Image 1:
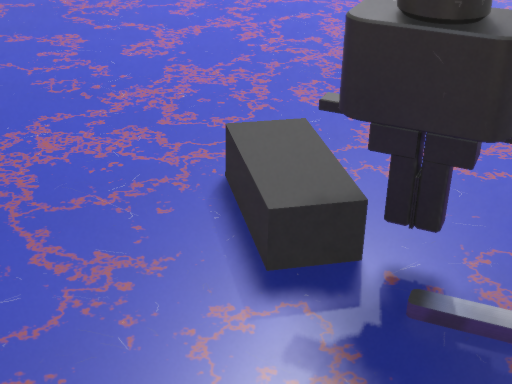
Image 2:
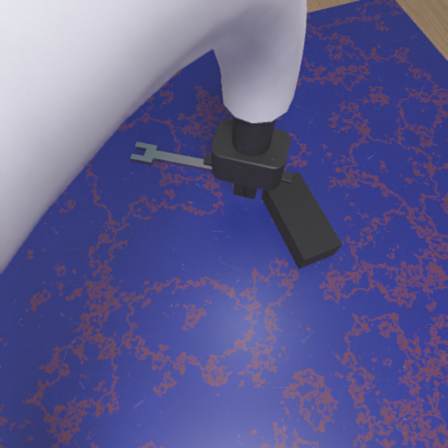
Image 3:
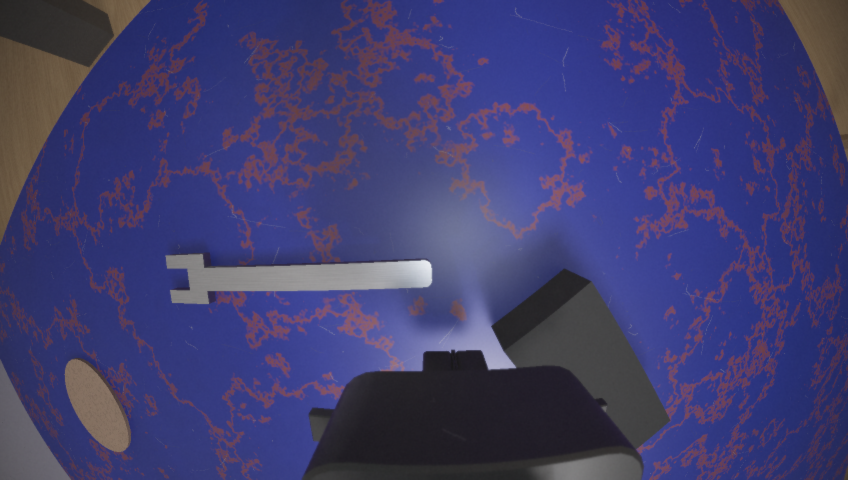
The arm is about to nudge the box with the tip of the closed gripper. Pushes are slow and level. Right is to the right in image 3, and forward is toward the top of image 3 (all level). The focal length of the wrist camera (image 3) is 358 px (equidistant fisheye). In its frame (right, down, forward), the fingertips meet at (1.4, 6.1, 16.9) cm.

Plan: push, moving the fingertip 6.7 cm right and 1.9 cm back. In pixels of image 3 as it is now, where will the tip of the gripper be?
(574, 388)

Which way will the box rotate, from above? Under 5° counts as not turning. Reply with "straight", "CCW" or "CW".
CW

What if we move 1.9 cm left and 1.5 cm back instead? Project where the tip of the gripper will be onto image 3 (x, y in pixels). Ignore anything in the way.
(414, 388)

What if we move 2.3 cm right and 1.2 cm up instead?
(504, 372)

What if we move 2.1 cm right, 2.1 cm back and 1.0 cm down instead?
(488, 389)

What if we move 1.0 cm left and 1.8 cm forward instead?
(432, 329)

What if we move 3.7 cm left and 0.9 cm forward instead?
(377, 345)
